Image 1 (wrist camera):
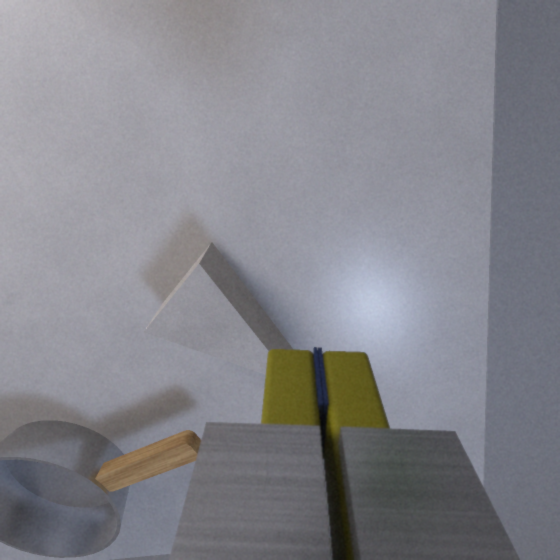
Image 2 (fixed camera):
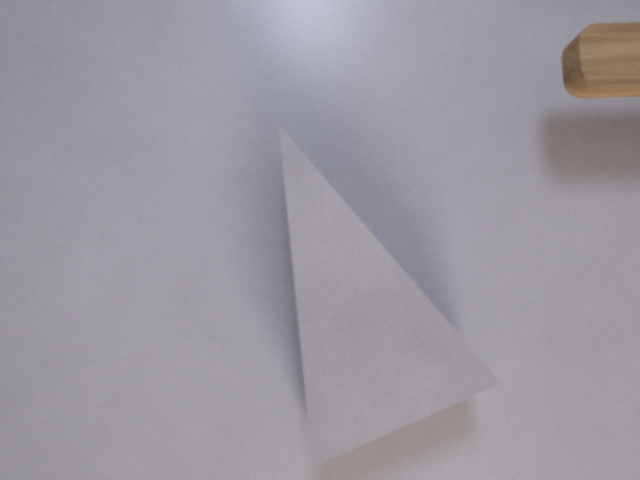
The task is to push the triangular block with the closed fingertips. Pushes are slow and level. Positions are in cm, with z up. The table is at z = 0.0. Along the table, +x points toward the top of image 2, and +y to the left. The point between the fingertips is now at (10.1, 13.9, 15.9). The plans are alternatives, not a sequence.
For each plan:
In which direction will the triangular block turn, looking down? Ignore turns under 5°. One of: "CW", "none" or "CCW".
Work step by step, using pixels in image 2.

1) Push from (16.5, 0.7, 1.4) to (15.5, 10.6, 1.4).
Center of mass: (358, 318)
Path: (487, 227) to (233, 253)
Looking along the push, its line passes 3.0 cm right of the center of mass.
Pushing on the right turns it counterclockwise.
Answer: CCW

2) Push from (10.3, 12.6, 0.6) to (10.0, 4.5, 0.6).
Center of mass: (358, 318)
Path: (182, 386) to (389, 394)
Looking along the push, its line passes 3.0 cm right of the center of mass.
Pushing on the right turns it counterclockwise.
Answer: CCW

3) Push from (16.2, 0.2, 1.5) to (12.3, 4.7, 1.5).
Center of mass: (358, 318)
Path: (501, 236) to (386, 336)
Looking along the push, its line passes 1.2 cm left of the center of mass.
Pushing on the left turns it clockwise.
Answer: CW
